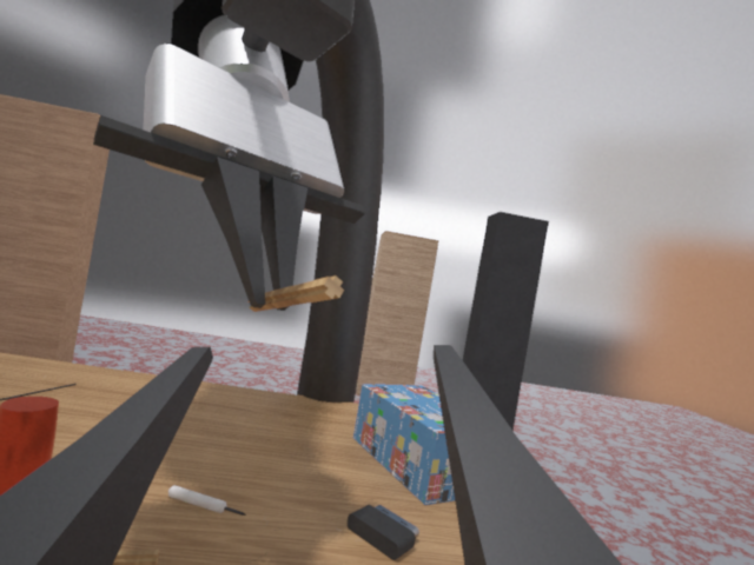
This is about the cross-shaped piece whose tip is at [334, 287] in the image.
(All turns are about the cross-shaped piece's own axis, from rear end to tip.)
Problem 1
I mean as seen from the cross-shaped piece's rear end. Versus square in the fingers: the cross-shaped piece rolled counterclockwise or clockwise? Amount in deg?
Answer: counterclockwise, 31°
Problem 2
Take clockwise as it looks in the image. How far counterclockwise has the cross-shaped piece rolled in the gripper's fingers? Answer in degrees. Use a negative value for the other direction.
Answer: -31
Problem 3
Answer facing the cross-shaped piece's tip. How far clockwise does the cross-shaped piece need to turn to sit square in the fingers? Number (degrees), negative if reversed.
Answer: -31
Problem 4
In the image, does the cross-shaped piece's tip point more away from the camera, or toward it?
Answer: toward
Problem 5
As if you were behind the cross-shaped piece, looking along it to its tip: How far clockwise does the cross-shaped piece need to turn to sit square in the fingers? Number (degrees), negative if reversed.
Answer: 31
